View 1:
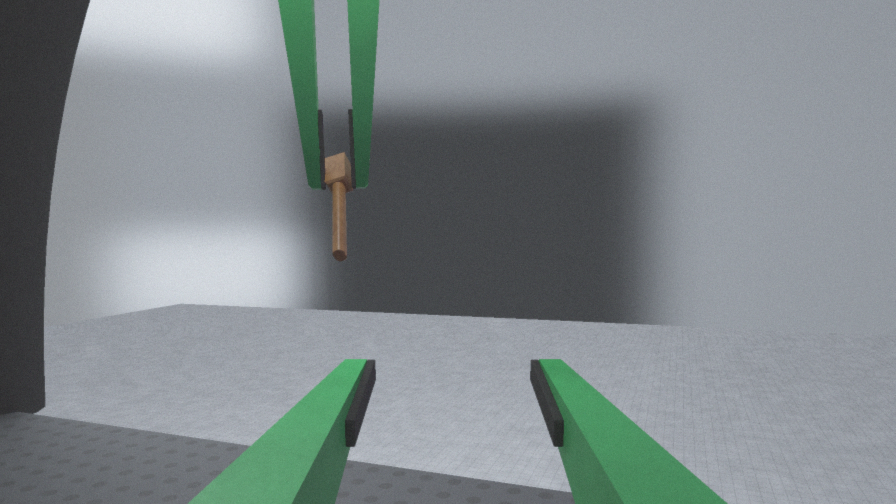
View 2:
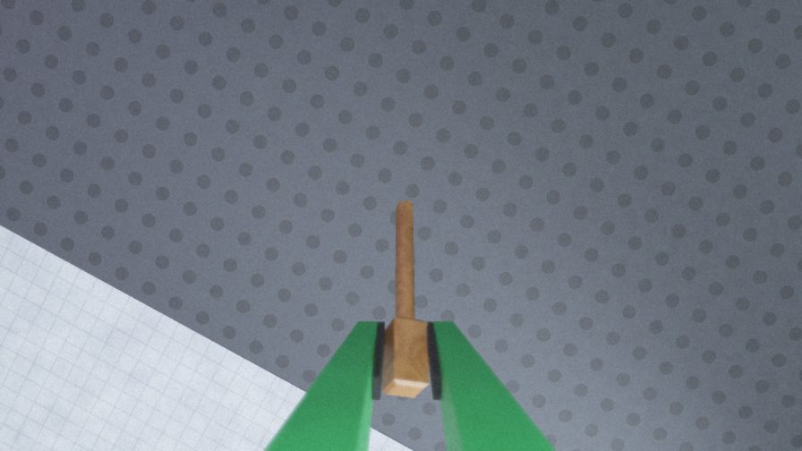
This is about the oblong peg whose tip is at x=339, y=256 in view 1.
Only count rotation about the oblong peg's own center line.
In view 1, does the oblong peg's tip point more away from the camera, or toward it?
toward
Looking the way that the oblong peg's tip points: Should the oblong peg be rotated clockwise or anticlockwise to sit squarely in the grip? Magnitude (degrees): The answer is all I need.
anticlockwise, 20 degrees
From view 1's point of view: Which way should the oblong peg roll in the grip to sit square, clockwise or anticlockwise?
clockwise
